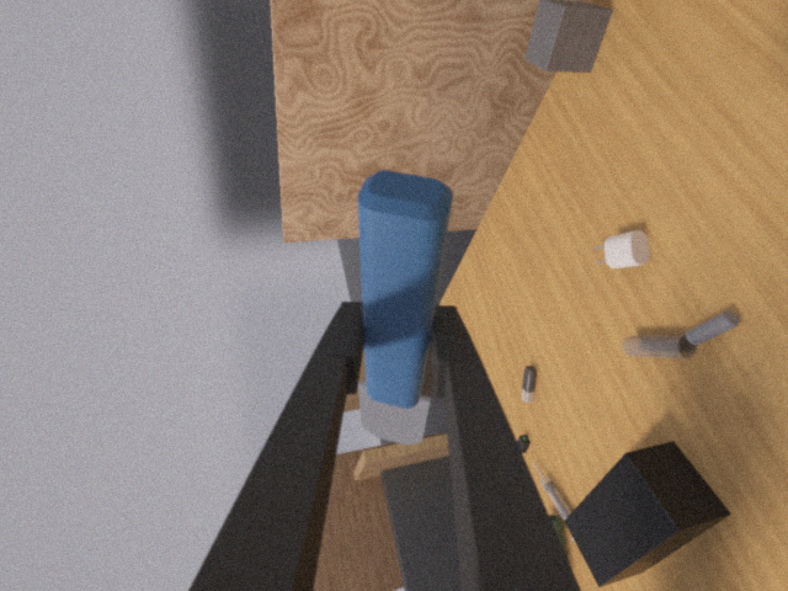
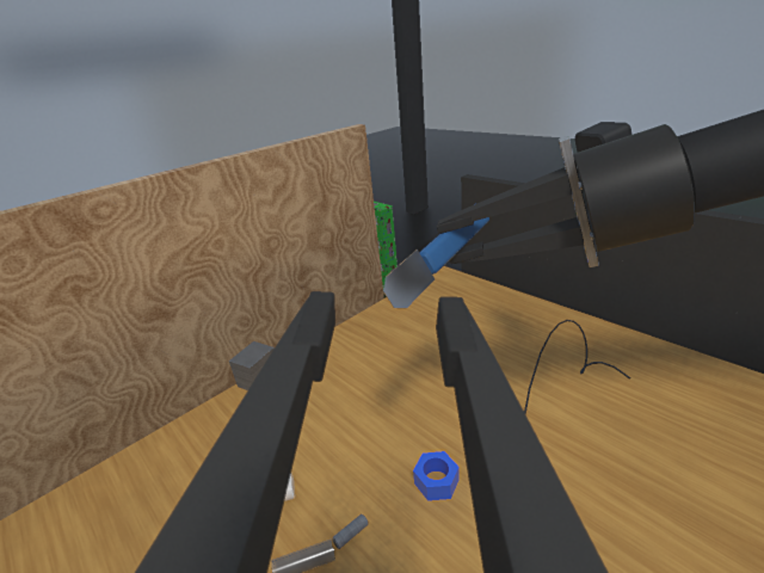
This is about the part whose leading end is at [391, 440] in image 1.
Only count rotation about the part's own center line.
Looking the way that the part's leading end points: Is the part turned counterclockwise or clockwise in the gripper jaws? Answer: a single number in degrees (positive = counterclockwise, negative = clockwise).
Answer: -12

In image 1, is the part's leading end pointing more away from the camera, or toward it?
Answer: Away

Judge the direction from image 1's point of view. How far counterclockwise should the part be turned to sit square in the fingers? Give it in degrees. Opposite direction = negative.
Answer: 12
